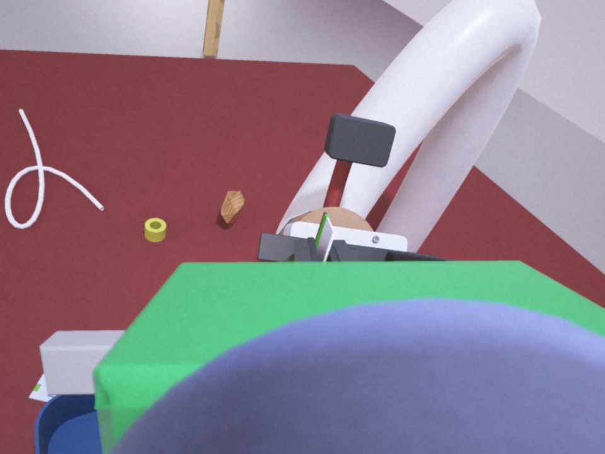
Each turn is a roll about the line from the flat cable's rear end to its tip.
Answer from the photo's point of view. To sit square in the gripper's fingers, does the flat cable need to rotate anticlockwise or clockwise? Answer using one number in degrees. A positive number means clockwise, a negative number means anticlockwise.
-17
